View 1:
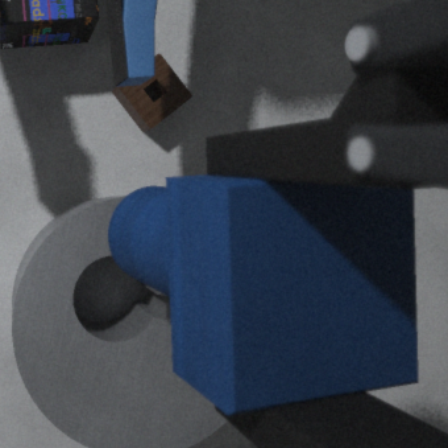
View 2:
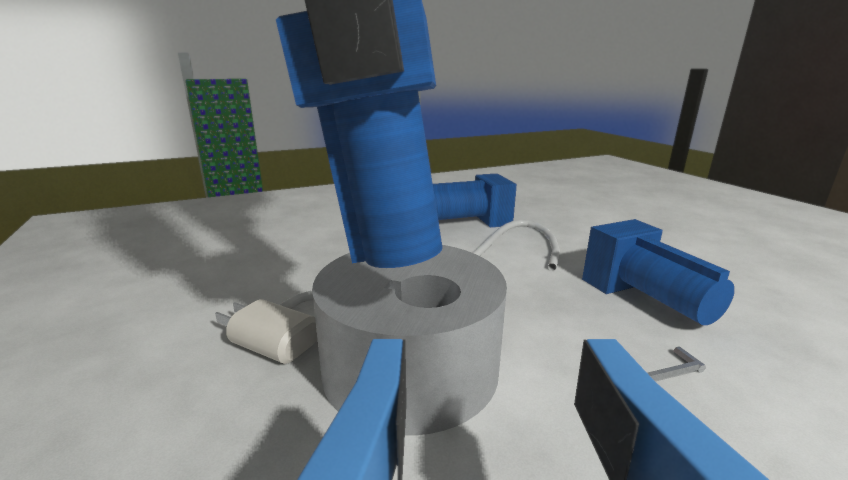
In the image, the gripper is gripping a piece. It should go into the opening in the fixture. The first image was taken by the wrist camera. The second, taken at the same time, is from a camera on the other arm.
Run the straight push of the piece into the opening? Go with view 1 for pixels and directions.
Not yet. Swing the piece's tail end 10.1° left and 4.2° up in the image, pivoting on its tip. Roll it 14.6° clockwise, as seen from its tail end. Move the piece 7.3 mm left and 24.9 mm down in the image. Then slide it straight in.
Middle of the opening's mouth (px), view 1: [115, 298]
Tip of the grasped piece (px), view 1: [153, 233]
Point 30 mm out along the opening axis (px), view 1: [130, 312]
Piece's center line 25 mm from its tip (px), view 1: [187, 244]
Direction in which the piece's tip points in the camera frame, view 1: [-0.27, -0.02, 0.96]
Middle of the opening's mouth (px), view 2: [427, 290]
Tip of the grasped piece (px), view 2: [404, 252]
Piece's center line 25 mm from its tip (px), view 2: [392, 191]
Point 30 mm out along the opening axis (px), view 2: [428, 231]
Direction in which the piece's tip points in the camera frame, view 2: [0.16, 0.94, 0.30]
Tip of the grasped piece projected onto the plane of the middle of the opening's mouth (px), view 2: [404, 318]
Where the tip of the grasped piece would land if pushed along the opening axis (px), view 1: [135, 229]
